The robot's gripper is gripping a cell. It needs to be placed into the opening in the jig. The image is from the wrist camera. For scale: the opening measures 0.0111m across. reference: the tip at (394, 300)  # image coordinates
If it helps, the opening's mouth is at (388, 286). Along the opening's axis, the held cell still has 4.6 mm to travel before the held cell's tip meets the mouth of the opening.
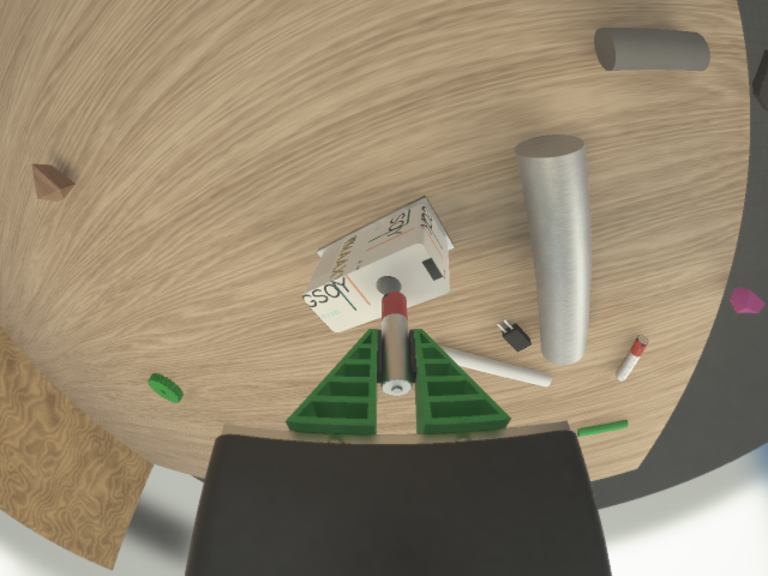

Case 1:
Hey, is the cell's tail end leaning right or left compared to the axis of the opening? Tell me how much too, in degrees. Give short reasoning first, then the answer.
Tip at (394, 300)
30 mm back along its center line: (395, 355)
If it were straight, that would be at (385, 355)
The difference has a component of 10.6 px right
At about 2.77 px/mm, that's 10.6 / 2.77 = 3.8 mm
Its tail end leans asin(3.8 / 30) = 7° that way, so its tip points left
=> 7° right

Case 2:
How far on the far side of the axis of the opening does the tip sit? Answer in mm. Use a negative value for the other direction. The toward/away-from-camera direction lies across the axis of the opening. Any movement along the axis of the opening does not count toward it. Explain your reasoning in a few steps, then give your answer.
Tip at (394, 300), opening at (388, 286)
Gap along the axis ≈ 4.6 mm
Pushed straight in, it lands at (395, 293)
Its miss has a component of 6.0 px to the far side
Scale that way ≈ 1.77 px/mm
Offset = 6.0 / 1.77 = 3.4 mm
=> +3.4

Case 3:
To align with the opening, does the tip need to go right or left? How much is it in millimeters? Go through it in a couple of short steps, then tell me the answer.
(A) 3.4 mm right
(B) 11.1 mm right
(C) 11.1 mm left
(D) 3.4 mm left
Tip at (394, 300), opening at (388, 286)
Gap along the axis ≈ 4.6 mm
Pushed straight in, it lands at (395, 293)
Its miss has a component of 7.8 px right
Scale that way ≈ 2.31 px/mm
Offset = 7.8 / 2.31 = 3.4 mm
=> D

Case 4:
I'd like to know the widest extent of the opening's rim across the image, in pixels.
26

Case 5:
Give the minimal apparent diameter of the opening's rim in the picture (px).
20

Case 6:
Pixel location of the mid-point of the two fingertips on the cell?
(395, 335)

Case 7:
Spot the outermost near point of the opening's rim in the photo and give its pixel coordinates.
(390, 276)

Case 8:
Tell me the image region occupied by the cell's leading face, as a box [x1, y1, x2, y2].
[382, 291, 405, 308]

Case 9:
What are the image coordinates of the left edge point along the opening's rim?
(375, 283)

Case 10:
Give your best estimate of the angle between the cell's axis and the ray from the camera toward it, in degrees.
42
